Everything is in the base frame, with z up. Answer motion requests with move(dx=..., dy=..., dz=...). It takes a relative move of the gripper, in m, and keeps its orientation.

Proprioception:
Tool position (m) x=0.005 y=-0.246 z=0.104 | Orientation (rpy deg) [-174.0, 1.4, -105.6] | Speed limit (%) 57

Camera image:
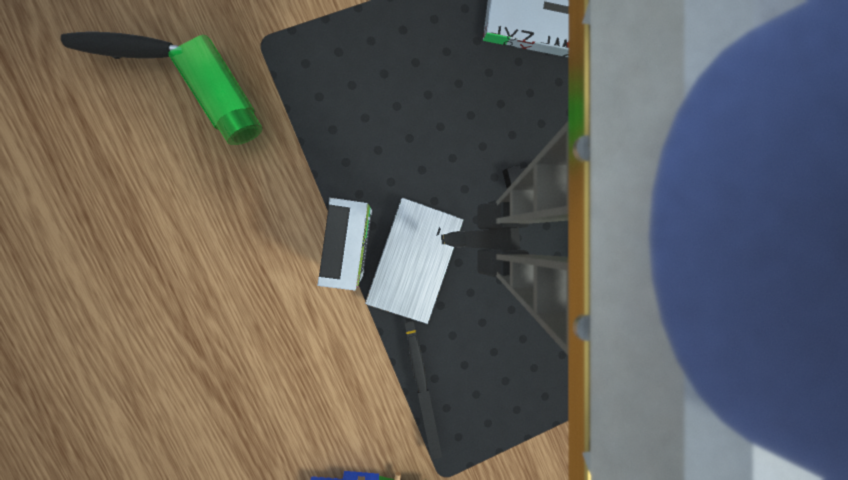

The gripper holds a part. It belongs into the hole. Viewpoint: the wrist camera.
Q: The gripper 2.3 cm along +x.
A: move(dx=0.023, dy=0.000, dz=0.000)
